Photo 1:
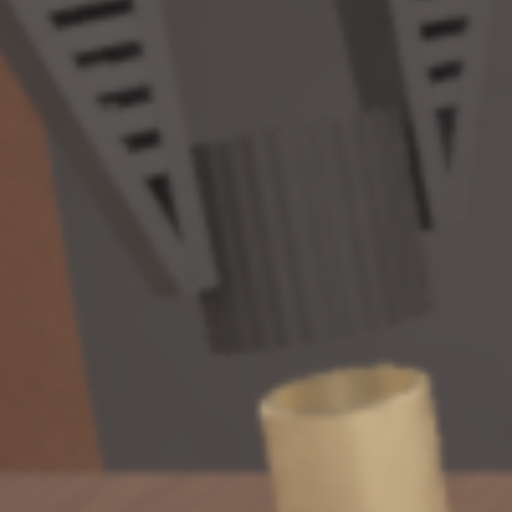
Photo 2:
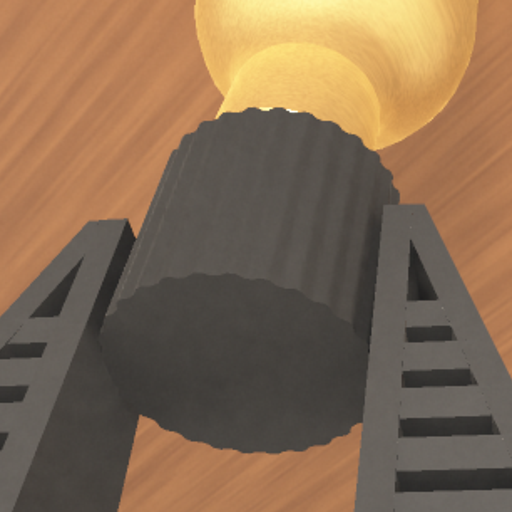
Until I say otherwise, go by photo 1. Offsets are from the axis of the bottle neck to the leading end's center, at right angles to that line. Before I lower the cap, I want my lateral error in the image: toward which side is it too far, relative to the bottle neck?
The left.
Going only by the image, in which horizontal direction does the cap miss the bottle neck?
Leftward
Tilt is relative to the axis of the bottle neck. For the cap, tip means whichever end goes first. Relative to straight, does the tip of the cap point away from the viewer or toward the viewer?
toward
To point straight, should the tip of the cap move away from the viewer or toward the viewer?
away
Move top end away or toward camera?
toward
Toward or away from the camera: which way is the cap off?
Toward the camera
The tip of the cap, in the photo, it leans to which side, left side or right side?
right
